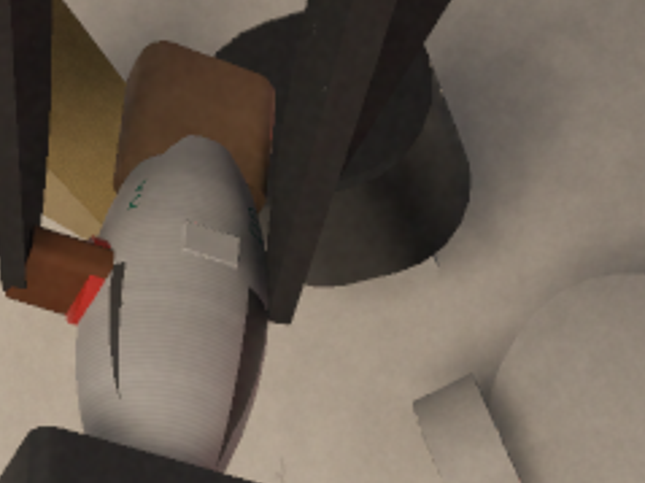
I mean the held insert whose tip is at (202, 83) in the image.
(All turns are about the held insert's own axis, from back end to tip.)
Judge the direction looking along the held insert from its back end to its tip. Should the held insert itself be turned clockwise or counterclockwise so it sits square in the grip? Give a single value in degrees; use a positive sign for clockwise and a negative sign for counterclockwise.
-16.7
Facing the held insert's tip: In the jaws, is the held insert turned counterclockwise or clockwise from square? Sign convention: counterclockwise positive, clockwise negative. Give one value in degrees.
16.7
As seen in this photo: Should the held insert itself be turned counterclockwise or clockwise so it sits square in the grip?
counterclockwise
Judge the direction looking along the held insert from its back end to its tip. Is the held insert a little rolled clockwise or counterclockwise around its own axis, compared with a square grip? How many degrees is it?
clockwise, 16.7 degrees
